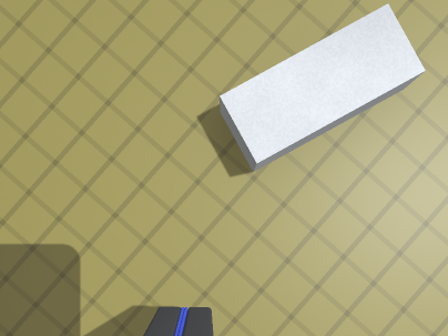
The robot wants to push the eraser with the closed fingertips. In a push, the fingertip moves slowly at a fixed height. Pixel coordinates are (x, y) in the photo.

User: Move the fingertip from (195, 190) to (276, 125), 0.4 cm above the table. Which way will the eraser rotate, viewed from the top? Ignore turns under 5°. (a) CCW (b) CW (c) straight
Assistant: c
